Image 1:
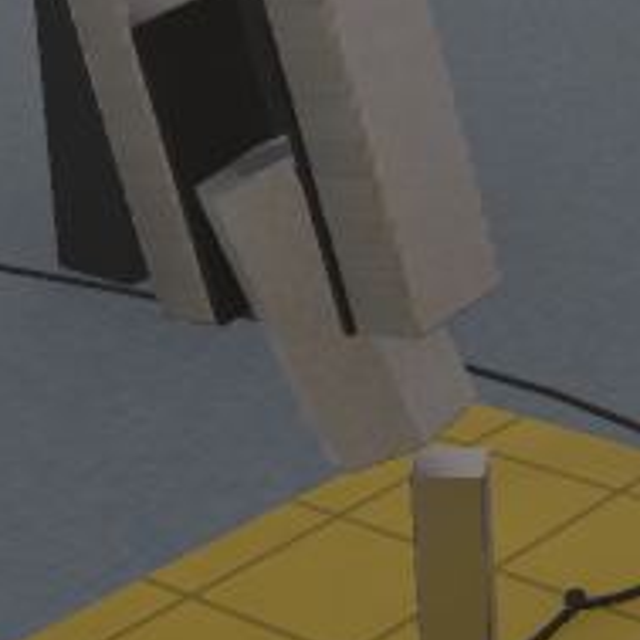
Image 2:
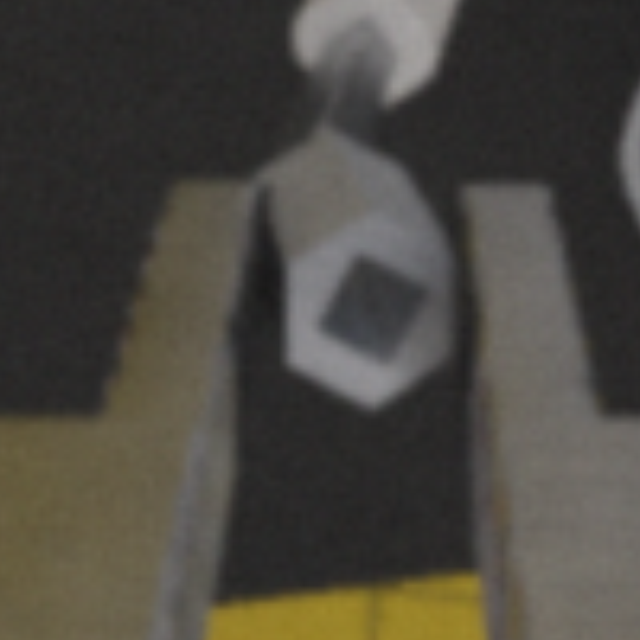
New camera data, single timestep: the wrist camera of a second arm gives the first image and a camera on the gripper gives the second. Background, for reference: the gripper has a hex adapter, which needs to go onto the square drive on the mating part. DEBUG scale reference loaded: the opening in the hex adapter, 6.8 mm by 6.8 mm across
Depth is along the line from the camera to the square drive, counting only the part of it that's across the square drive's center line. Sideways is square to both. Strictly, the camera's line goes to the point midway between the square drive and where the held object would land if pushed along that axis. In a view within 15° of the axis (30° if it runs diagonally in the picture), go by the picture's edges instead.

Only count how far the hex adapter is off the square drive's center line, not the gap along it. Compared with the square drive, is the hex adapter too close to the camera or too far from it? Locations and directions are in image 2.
Too close

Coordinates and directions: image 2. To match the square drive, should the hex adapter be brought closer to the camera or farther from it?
Farther

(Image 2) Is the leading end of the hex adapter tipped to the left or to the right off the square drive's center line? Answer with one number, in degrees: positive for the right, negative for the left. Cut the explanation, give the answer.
-12.6

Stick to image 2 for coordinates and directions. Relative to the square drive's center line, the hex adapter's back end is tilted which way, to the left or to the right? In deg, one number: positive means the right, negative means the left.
12.6

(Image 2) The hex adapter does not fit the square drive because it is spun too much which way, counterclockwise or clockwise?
counterclockwise

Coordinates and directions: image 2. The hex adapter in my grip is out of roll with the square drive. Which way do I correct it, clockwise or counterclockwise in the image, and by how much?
Clockwise, by 26.0°.

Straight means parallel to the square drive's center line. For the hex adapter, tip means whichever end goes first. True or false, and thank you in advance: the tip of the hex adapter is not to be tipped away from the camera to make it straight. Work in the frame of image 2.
True

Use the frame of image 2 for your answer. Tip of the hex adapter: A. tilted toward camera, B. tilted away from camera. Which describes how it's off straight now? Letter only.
B

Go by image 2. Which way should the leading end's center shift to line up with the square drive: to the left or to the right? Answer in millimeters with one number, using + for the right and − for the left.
-2.9

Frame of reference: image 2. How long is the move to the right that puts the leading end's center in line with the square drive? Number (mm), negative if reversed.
-2.9
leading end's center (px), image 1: (401, 429)
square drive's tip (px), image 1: (449, 462)
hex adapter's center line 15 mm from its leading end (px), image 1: (328, 277)
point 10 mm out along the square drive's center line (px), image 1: (443, 353)
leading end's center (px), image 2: (328, 211)
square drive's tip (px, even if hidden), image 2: (293, 211)
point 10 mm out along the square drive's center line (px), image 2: (270, 266)
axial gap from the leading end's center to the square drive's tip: 2.8 mm
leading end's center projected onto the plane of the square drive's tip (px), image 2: (334, 197)
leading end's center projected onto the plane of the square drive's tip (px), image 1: (403, 459)

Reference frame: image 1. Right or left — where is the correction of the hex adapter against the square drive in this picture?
Right
